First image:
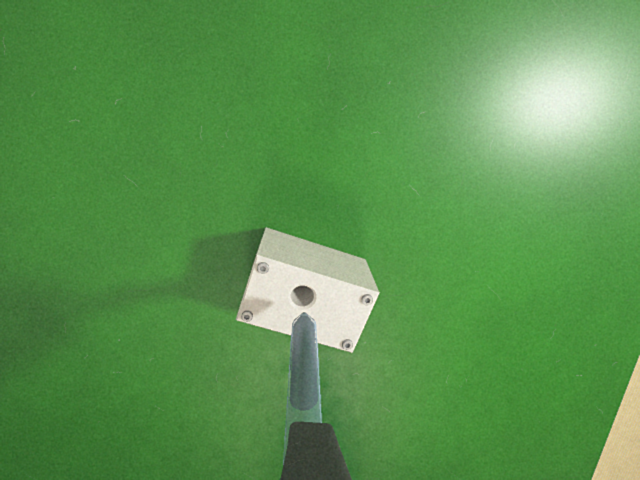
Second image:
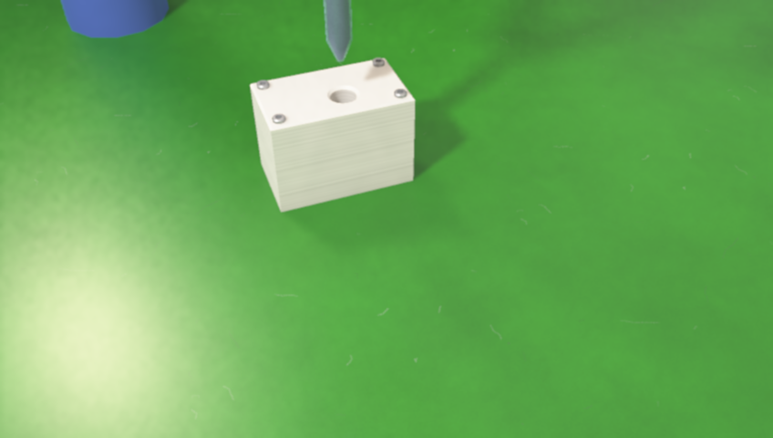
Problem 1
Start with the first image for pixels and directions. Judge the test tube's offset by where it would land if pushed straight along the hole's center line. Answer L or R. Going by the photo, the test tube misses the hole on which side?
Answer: R
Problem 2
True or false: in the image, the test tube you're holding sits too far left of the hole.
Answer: False
